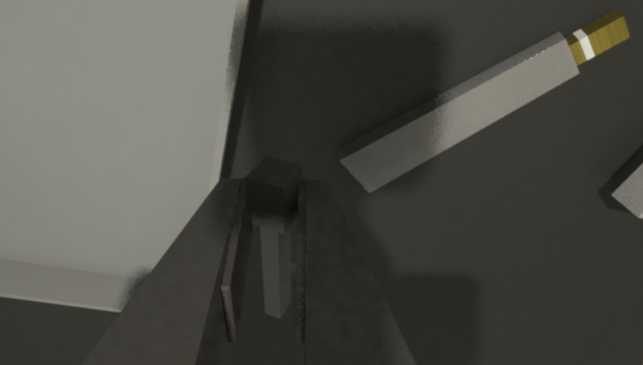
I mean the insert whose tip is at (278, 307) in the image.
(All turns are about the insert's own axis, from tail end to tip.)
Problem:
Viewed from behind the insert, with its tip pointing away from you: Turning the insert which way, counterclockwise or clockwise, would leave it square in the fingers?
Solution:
counterclockwise

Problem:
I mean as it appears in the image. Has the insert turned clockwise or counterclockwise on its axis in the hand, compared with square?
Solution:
clockwise

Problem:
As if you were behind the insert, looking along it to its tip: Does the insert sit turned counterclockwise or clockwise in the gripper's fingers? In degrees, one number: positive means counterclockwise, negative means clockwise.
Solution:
-24

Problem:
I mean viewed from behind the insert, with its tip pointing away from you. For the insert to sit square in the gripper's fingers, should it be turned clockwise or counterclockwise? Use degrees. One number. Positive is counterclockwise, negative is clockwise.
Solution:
24
